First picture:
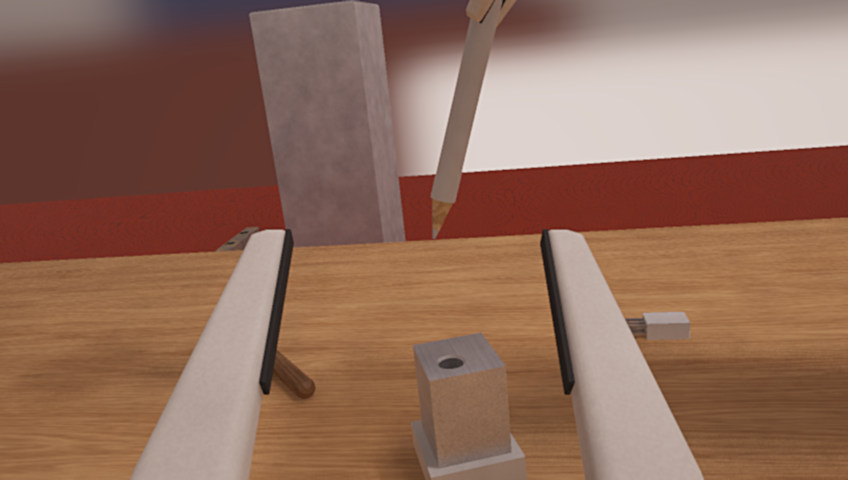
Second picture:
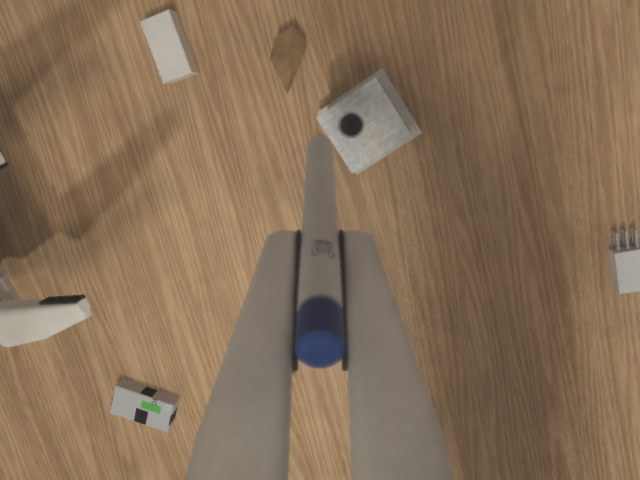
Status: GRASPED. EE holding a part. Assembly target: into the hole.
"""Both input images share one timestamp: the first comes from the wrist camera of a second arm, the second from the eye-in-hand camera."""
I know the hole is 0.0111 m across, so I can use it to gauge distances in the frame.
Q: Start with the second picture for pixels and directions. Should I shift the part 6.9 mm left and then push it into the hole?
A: Not yet. That move goes the wrong way. Swing the part's rear end 8.2° left and 16.0° up in the image, pivoting on its leading end. Move the part 6.9 mm right. Then slide it straight in.
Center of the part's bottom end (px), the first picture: (433, 238)
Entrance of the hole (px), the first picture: (450, 361)
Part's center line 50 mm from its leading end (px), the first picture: (462, 115)
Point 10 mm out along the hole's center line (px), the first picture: (448, 341)
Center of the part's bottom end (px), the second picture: (320, 132)
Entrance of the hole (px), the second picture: (350, 124)
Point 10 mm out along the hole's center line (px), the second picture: (348, 125)
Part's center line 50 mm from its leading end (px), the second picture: (320, 185)
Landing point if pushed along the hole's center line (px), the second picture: (337, 125)
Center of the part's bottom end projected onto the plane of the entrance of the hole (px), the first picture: (446, 369)
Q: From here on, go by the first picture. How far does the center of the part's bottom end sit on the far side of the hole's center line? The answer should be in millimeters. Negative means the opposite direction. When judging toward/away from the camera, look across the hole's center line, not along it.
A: -6.5
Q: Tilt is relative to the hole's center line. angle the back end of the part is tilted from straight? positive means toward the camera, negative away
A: -1.8°
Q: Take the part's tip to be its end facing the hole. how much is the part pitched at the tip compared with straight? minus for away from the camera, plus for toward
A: +1.8°
